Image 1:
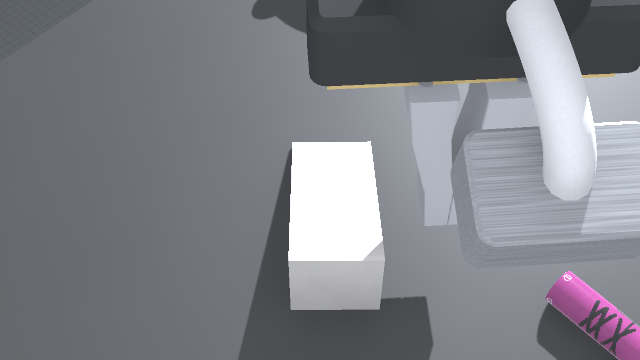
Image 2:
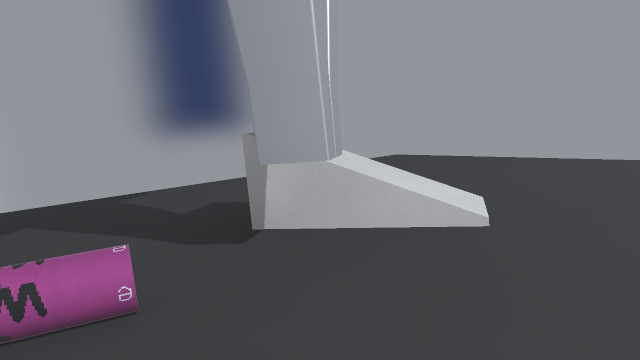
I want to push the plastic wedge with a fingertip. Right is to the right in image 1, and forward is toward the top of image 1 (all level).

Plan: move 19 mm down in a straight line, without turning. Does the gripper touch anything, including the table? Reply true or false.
false
